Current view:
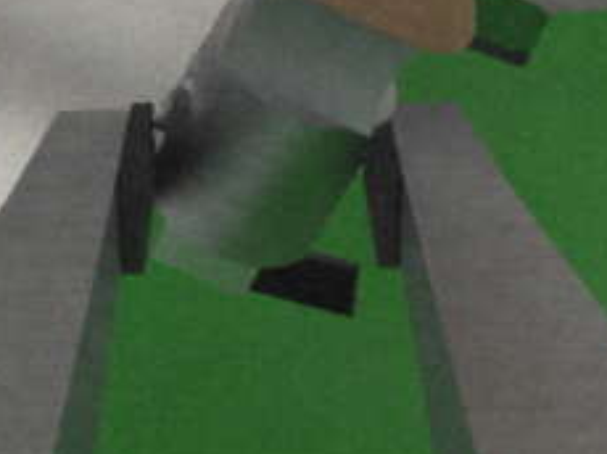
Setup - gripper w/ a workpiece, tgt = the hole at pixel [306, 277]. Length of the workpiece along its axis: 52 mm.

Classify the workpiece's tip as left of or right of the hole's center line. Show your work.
Tip at [203, 259], hole at [306, 277]
Gap along the axis ≈ 8.2 mm
Pushed straight in, it lands at [206, 325]
Its miss has a component of 101.3 px left
Scale that way ≈ 11.38 px/mm
Offset = 101.3 / 11.38 = 8.9 mm
Final answer: Left
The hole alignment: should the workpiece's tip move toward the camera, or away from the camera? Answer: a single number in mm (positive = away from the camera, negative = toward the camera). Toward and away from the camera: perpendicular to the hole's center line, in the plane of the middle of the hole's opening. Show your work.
Tip at [203, 259], hole at [306, 277]
Gap along the axis ≈ 8.2 mm
Pushed straight in, it lands at [206, 325]
Its miss has a component of 45.7 px toward the camera
Scale that way ≈ 8.97 px/mm
Offset = 45.7 / 8.97 = 5.1 mm
Final answer: 5.1
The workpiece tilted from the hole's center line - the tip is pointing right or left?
Left
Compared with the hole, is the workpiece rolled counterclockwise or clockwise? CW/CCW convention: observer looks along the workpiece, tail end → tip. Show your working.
Across its tip, its midline runs from [158, 238] to [248, 279]
Matched to the hole, that would run from [159, 235] to [246, 282]
So it's rolled about 5° counterclockwise
Final answer: Counterclockwise
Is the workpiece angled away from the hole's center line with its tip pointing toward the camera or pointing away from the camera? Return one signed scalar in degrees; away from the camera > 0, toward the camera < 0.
7
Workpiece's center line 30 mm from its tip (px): [329, 20]
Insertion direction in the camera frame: [0.00, 0.85, 0.52]
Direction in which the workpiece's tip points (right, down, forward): [-0.34, 0.74, 0.58]
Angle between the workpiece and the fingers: 65 degrees
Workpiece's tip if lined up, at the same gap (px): [306, 211]
